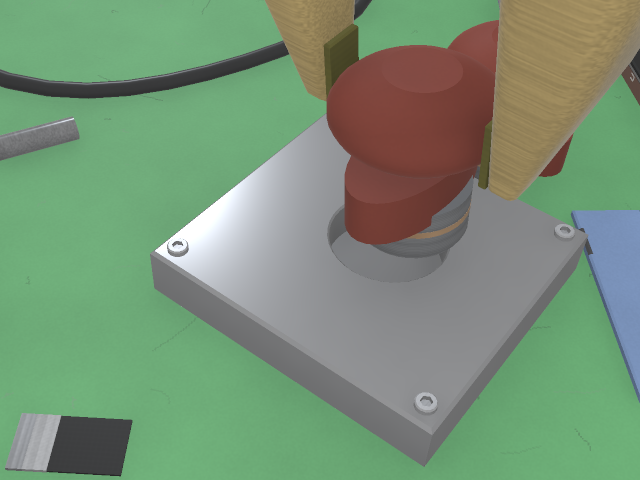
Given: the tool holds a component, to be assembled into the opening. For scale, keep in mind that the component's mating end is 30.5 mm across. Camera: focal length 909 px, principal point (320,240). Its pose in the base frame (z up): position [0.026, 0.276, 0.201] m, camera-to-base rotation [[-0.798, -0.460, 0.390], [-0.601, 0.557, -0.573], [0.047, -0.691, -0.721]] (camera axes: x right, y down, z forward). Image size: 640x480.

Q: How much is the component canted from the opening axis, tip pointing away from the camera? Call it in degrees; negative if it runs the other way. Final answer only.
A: -1

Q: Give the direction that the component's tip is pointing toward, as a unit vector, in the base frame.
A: [-0.07, -0.01, -1.00]

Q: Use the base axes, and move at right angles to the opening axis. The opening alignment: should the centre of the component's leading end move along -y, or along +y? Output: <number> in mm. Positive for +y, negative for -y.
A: -2.9

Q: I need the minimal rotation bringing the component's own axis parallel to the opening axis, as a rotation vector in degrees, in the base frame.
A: [0, -4, 0]

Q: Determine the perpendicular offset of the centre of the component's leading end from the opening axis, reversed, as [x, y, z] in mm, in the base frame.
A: [7.4, -2.9, 0.0]

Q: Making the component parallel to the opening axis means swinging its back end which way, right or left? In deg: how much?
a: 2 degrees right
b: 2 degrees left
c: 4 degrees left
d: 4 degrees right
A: d

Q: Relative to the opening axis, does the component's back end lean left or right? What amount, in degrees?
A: Left, 4 degrees

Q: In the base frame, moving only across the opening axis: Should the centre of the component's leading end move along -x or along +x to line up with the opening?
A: +x

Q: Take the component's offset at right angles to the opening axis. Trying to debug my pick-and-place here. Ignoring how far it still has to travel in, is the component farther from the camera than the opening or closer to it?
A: Closer

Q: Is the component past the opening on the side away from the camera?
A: No

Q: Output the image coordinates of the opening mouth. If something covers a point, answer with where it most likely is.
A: (388,235)

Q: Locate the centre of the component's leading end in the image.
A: (410,220)

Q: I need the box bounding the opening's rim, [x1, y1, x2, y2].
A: [329, 194, 448, 280]

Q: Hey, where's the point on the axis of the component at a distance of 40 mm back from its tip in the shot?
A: (420,97)

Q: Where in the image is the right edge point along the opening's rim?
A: (448,245)

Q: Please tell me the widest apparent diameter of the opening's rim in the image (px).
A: 120 px

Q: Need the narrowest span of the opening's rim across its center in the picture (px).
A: 85 px

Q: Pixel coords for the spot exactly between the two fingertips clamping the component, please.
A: (415,134)

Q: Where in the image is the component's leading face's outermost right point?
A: (464,225)

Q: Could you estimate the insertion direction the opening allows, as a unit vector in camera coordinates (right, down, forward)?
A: [-0.05, 0.69, 0.72]

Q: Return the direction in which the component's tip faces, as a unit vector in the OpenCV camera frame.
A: [0.01, 0.72, 0.70]

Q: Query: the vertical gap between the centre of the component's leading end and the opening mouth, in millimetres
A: 13.2 mm

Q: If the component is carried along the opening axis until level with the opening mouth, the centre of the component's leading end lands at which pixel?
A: (405,253)

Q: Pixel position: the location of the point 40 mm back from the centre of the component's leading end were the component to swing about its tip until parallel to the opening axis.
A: (430,101)
